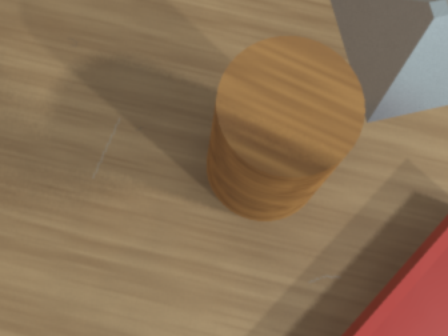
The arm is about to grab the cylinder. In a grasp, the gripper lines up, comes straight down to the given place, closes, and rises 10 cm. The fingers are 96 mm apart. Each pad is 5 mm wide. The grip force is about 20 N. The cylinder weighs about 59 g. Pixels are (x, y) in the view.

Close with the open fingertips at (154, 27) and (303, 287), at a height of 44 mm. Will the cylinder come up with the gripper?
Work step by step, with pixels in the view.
Way in: clear.
The fingers overlap it by 25 mm from their tips.
They meet a corner or a slope.
That's too steep for friction to hold.
Answer: No.
